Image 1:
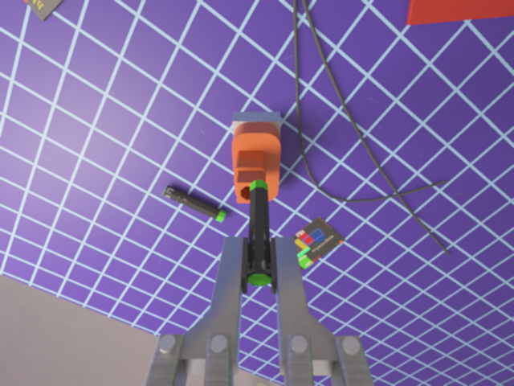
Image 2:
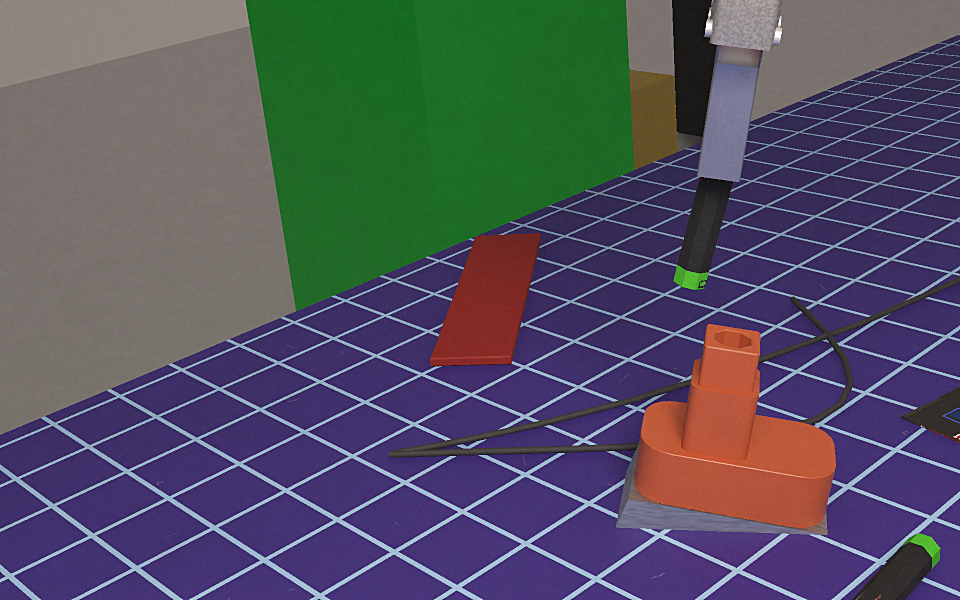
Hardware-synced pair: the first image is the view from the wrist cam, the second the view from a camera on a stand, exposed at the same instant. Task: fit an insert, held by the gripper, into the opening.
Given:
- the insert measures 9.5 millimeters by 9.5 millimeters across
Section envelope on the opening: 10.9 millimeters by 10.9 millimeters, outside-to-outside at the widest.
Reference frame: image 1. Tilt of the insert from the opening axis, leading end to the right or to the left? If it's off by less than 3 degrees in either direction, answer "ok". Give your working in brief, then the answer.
Leading end at [259, 186]
50 mm back along its center line: [259, 268]
If it were straight, that would be at [258, 262]
The difference has a component of 1.0 px to the right
At about 2.48 px/mm, that's 1.0 / 2.48 = 0.4 mm
Its rear end leans asin(0.4 / 50) = 0° that way
Answer: ok
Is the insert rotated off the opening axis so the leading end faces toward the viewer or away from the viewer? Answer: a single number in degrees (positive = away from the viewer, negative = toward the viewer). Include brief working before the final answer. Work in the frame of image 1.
If it were straight, the insert would be seen about 37° from end-on
It's seen about 42° from end-on
Its rear end leans 42 - 37 = 5° away from the viewer, so its leading end points toward the viewer
Answer: -5
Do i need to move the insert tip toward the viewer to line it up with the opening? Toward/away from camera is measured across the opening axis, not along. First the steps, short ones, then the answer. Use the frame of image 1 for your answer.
Image 1: leading end at [259, 186], opening at [249, 193]
Image 2: leading end at [689, 283], opening at [733, 338]
Let g be the gap along the axis, d the offset away from image 1's camera, and s the offset to the right in image 1
s ≈ 5.4 mm
In image 1 it looks -4.1 mm out along the axis: 0.63 g + 0.78 d - 0.02 s = -4.1
In image 2 it looks 14.2 mm out along the axis: 0.9 g + 0.01 d + 0.43 s = 14.2
Solving: g = 13.4 mm, d = -15.9 mm
Answer: No
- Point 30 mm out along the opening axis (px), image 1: [247, 228]
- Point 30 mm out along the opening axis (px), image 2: [749, 246]
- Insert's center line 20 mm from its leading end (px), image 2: [704, 222]
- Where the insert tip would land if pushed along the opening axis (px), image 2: [682, 322]
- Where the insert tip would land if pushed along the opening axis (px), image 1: [259, 172]
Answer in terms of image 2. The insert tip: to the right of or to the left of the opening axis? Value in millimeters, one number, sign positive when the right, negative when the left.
-15.6
